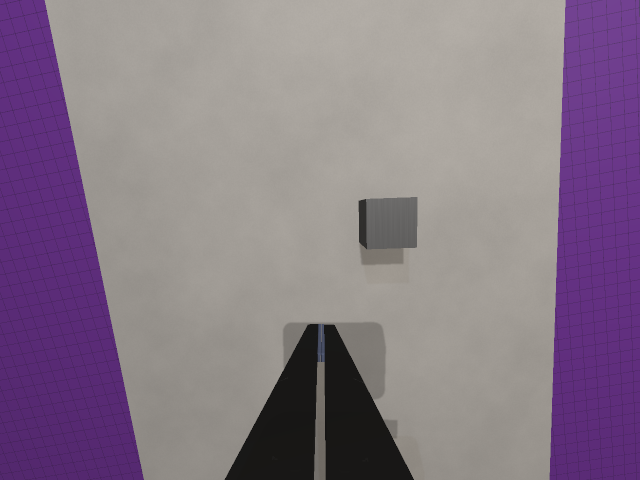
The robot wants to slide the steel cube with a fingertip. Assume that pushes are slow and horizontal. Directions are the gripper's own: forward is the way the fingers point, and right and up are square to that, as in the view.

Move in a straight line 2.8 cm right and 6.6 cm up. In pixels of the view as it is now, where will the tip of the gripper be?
(371, 218)

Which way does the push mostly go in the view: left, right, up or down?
up

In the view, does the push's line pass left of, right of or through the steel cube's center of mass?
Left of it

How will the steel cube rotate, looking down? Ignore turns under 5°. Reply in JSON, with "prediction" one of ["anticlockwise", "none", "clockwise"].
{"prediction": "clockwise"}
